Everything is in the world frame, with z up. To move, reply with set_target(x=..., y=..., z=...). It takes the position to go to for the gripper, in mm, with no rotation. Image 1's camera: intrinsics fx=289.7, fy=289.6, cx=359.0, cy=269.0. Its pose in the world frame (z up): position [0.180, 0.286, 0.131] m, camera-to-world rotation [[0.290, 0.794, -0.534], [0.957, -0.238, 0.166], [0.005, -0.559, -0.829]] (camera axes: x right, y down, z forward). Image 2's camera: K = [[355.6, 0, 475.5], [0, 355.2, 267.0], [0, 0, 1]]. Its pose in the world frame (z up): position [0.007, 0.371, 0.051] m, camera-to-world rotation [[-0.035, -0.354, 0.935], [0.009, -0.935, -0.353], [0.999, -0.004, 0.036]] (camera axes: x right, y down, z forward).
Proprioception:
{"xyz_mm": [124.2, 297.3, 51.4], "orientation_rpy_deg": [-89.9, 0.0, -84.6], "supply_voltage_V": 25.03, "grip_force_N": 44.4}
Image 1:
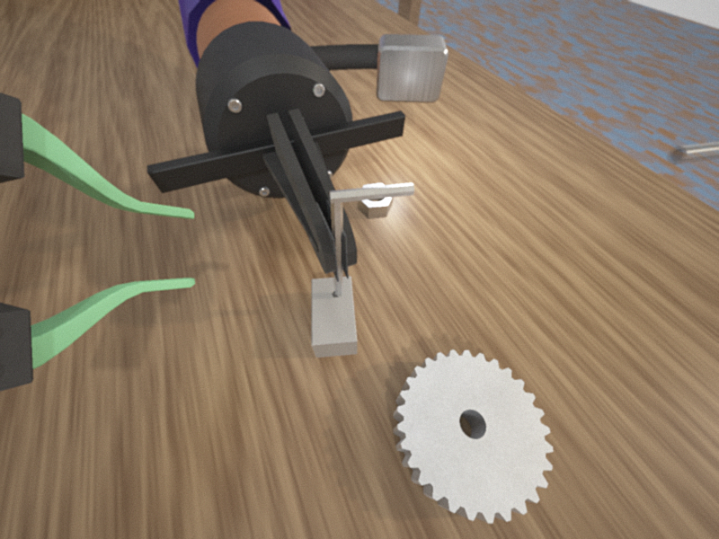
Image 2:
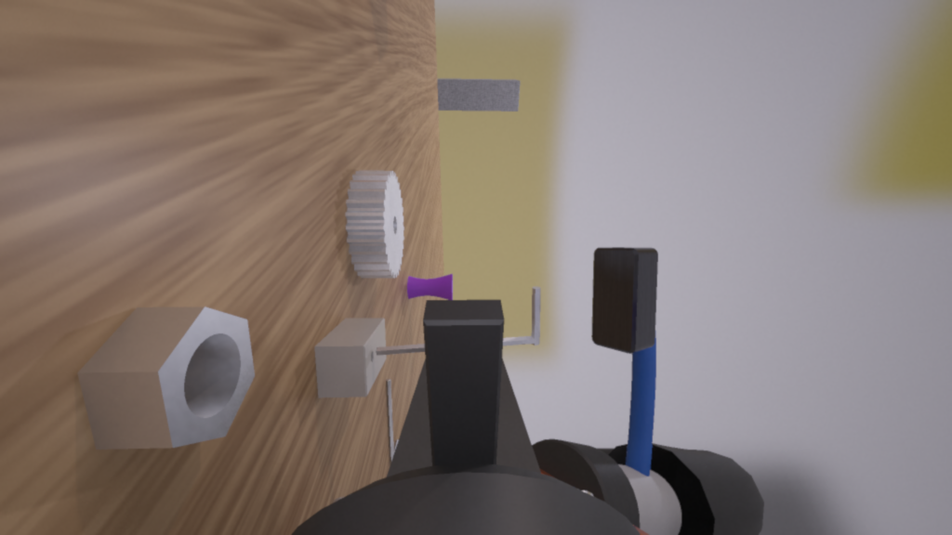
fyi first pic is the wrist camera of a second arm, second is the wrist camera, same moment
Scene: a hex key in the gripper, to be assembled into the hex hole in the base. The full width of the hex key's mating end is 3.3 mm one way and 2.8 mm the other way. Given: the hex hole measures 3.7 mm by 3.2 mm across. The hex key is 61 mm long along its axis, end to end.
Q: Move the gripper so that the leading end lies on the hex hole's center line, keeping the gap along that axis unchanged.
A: set_target(x=123.0, y=296.0, z=51.4)
